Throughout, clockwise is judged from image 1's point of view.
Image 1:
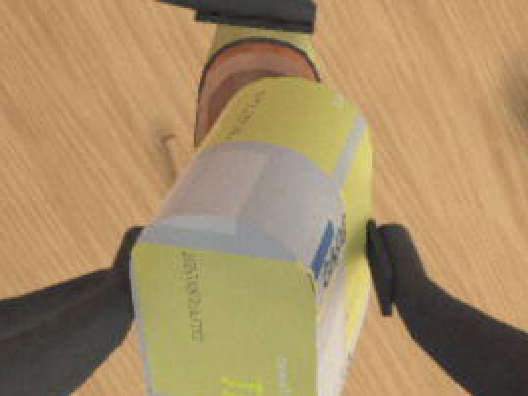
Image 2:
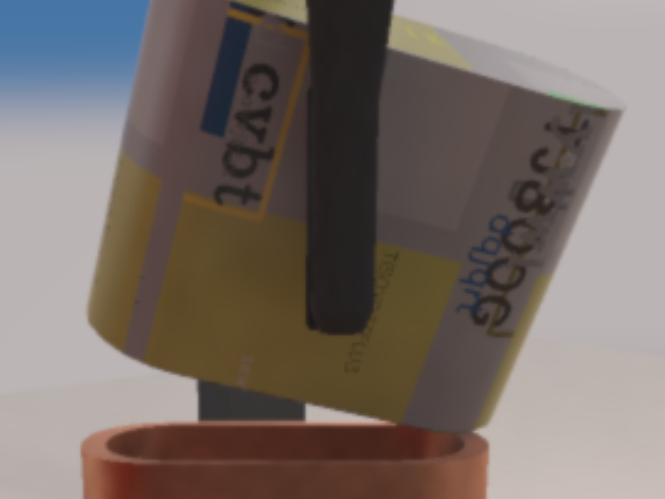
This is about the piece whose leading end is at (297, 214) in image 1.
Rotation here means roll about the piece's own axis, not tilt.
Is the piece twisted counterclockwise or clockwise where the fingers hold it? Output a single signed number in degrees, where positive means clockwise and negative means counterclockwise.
-2
